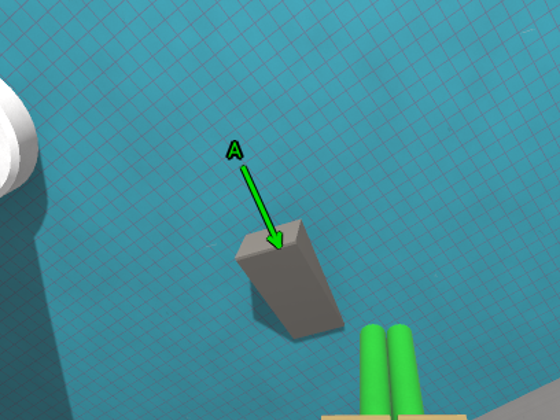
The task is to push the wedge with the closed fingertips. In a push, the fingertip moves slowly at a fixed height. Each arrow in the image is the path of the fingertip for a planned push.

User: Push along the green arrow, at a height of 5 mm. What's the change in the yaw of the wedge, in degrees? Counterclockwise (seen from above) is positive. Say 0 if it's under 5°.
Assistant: 0
